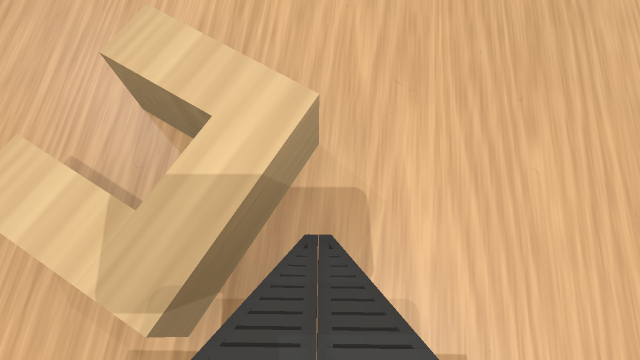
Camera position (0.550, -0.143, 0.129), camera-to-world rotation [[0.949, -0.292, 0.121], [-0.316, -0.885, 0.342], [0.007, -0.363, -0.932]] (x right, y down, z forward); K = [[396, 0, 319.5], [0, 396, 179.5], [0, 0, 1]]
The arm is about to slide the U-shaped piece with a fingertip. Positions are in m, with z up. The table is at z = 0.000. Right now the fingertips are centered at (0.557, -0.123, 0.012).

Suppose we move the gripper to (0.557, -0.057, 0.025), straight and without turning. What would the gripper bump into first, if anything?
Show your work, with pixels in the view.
Path of the gripper's tip: (317, 257) to (253, 53)
Height above the table: 0.012 m to 0.025 m
After 0.022 m, a finger hits the U-shaped piece at (282, 161).
Answer: The U-shaped piece

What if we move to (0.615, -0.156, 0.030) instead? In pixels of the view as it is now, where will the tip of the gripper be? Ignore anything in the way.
(591, 300)

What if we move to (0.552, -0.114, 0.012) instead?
(295, 233)

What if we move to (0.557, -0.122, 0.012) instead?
(317, 255)
